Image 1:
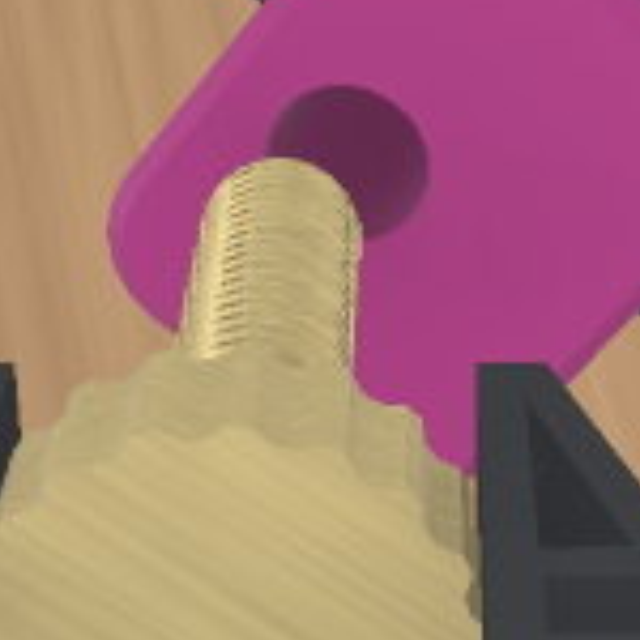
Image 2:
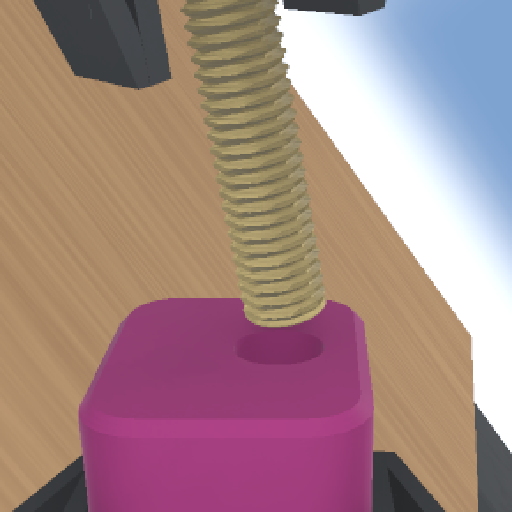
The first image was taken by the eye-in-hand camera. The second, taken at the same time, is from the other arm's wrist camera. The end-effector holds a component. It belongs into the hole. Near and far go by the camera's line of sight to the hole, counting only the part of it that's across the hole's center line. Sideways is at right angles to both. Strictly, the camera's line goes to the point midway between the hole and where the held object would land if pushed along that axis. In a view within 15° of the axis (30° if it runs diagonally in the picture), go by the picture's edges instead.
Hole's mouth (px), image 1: [347, 164]
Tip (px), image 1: [281, 228]
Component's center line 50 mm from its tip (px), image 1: [234, 581]
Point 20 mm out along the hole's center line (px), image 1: [283, 272]
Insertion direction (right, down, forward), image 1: [0.17, -0.43, 0.89]
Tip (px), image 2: [285, 308]
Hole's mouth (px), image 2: [278, 347]
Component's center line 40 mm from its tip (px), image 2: [230, 13]
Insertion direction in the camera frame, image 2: [0.00, 0.90, 0.43]
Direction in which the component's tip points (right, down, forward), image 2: [0.15, 0.84, 0.52]
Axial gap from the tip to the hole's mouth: 3.4 mm
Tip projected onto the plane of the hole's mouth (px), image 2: [286, 331]
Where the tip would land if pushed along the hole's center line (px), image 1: [292, 210]
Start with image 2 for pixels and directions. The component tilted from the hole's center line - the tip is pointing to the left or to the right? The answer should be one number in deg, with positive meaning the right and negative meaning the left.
9
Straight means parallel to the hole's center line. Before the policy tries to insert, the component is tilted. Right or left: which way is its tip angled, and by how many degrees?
Right, 9 degrees
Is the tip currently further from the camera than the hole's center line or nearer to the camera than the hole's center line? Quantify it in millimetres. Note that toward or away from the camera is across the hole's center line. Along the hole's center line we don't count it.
Further, 5.9 mm
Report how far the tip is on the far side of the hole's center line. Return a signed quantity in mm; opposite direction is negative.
5.9
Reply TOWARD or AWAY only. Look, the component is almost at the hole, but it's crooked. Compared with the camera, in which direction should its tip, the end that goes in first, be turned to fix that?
TOWARD
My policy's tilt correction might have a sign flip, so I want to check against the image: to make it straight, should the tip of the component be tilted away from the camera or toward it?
The tip should be tilted toward the camera.
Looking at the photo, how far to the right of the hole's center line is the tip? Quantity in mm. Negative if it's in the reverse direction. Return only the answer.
1.1
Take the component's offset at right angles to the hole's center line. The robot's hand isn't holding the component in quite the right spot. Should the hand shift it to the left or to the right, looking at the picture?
It should shift it to the left.
